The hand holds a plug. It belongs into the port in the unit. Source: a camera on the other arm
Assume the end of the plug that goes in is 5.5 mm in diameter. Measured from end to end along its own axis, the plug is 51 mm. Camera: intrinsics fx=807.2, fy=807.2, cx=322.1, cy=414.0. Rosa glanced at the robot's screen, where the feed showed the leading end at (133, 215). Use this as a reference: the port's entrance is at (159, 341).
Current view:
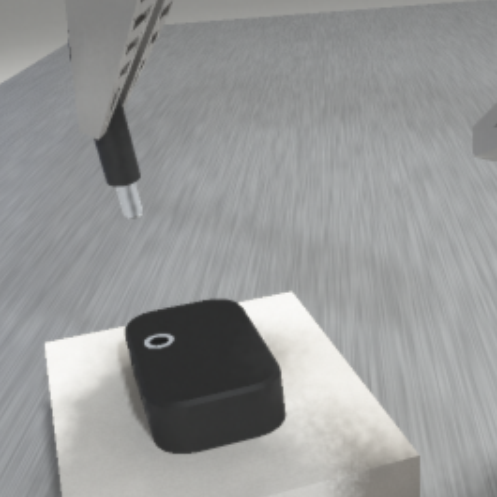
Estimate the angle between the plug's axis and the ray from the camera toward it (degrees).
64 deg
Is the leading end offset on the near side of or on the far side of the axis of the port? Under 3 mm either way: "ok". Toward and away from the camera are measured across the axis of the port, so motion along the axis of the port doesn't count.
ok
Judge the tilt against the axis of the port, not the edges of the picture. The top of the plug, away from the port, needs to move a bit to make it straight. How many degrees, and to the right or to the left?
4° to the right
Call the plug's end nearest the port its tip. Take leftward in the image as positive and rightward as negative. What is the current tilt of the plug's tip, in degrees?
-4°
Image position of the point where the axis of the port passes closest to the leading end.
(133, 215)
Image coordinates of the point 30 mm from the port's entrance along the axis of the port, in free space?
(140, 248)
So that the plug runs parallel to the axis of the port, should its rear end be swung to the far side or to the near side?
Far side
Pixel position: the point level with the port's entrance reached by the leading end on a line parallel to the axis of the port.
(159, 341)
